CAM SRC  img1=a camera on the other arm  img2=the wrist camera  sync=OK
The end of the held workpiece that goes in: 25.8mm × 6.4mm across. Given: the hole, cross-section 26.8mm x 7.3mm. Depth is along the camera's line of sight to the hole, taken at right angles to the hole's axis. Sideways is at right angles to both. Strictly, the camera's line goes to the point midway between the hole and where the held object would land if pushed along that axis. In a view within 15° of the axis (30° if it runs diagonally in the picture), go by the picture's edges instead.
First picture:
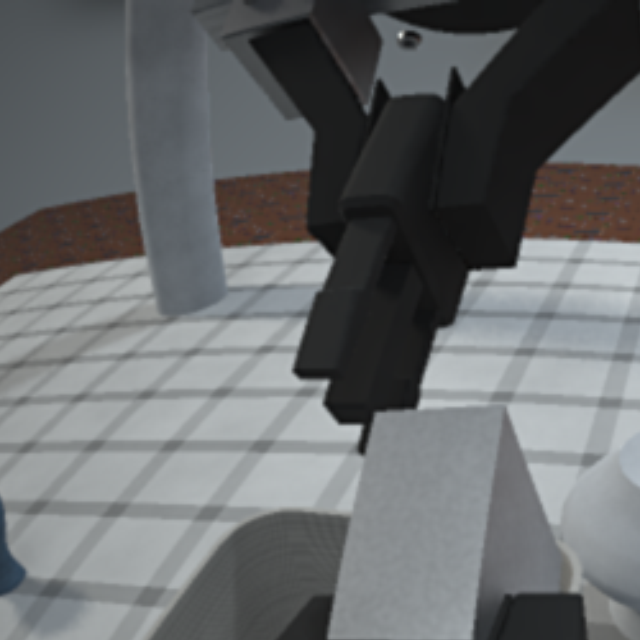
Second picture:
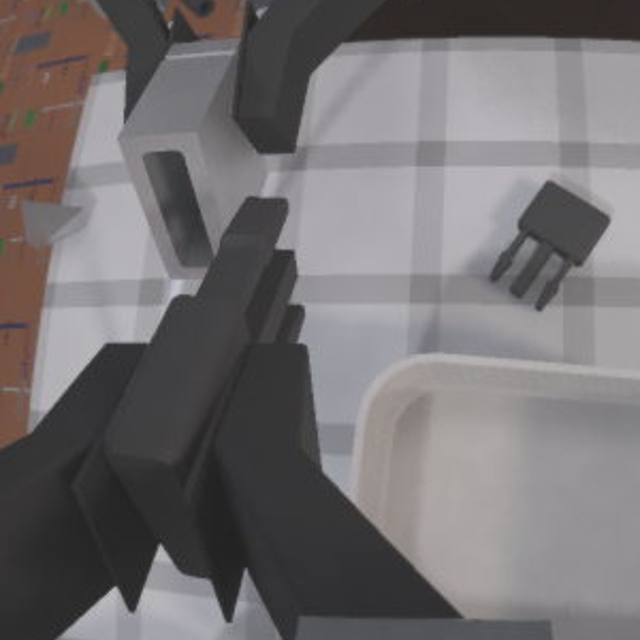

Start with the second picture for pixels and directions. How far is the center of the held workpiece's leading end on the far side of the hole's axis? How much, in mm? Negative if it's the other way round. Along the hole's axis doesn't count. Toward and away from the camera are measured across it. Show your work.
The second picture: leading end at (277, 259), hole at (181, 213)
The first picture: leading end at (350, 417), hole at (479, 493)
Let g be the gap along the axis, d the offset away from the second picture's camera, and s the offset to the right in the second picture
s ≈ 17.2 mm
In the second picture it looks 1.5 mm out along the axis: 0.72 g + 0.7 d - 0.07 s = 1.5
In the first picture it looks 7.4 mm out along the axis: 0.87 g - 0.36 d - 0.35 s = 7.4
Solving: g = 11.9 mm, d = -8.4 mm
So: -8.4
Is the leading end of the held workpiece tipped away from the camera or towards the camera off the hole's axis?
Away
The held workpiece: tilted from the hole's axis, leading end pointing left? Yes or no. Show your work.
Leading end at (277, 259)
30 mm back along its center line: (215, 414)
If it were straight, that would be at (241, 430)
The difference has a component of 30.0 px left
At about 7.86 px/mm, that's 30.0 / 7.86 = 3.8 mm
Its rear end leans asin(3.8 / 30) = 7° that way, so its leading end points right
So: No
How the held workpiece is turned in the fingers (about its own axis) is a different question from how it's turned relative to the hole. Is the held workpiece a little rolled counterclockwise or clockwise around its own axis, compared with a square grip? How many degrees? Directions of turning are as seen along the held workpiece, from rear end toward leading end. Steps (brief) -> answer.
Across its leading end, its midline runs from (257, 258) to (297, 261)
Square in the fingers, that would run from (257, 258) to (297, 261)
So it's rolled about 0°
So: 0 degrees
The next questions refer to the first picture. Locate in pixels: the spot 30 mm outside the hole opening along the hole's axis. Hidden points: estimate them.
(513, 303)
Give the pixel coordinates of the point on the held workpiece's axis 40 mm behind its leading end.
(429, 189)
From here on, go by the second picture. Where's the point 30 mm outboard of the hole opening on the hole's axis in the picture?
(130, 355)
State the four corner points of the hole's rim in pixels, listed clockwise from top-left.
(140, 152), (182, 149), (218, 267), (181, 267)
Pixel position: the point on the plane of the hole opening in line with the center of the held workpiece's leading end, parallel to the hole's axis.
(289, 208)
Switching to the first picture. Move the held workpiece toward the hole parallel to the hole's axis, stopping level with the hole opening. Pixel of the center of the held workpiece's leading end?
(330, 497)
